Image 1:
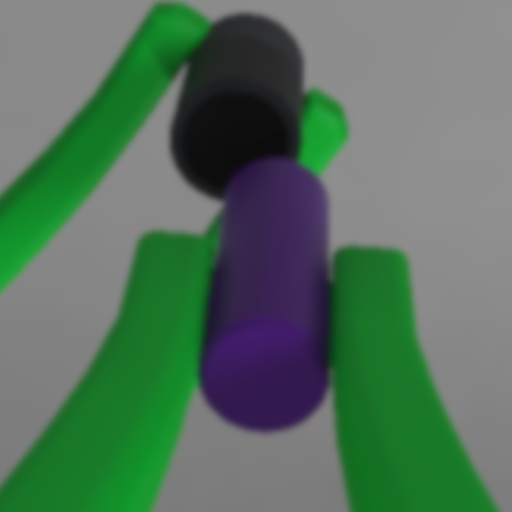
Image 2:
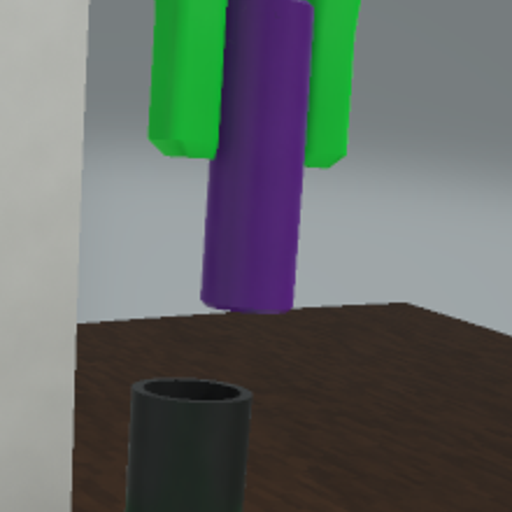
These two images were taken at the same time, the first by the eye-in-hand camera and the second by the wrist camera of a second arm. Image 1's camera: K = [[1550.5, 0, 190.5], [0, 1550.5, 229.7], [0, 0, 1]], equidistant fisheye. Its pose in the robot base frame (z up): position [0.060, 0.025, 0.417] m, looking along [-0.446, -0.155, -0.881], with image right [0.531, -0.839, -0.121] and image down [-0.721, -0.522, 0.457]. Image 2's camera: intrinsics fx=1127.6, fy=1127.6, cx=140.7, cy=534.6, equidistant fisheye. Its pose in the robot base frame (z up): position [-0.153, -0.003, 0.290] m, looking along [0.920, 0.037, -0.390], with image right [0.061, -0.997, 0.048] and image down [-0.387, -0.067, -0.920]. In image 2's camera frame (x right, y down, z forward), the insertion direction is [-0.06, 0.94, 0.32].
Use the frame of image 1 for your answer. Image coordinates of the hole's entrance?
(235, 142)

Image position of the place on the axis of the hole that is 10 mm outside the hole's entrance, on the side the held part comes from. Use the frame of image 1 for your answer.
(230, 173)

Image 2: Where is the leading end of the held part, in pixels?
(246, 307)

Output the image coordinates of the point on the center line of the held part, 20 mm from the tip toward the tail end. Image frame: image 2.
(257, 152)

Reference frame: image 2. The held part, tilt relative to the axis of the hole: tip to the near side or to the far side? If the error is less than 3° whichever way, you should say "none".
none

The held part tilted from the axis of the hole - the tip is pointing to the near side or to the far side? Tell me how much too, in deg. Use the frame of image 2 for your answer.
0°

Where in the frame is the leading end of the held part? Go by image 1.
(276, 205)

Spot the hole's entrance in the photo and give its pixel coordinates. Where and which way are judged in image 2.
(192, 389)

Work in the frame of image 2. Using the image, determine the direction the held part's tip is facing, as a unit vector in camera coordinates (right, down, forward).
[-0.06, 0.94, 0.32]

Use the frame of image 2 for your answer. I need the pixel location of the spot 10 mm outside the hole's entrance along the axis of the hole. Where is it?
(197, 313)

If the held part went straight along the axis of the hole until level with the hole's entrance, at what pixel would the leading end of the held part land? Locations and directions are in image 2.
(239, 392)

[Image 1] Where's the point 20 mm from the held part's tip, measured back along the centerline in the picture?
(270, 283)

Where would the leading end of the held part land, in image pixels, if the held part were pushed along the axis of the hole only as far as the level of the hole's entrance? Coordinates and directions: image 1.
(279, 168)

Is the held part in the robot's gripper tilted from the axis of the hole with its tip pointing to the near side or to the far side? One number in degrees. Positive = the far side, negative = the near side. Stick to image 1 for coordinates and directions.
0

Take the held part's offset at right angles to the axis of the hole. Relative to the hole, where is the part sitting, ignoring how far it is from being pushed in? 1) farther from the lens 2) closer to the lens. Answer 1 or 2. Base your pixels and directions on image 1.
1

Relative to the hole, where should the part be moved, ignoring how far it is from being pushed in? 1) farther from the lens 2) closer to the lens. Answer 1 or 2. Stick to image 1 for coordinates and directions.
2
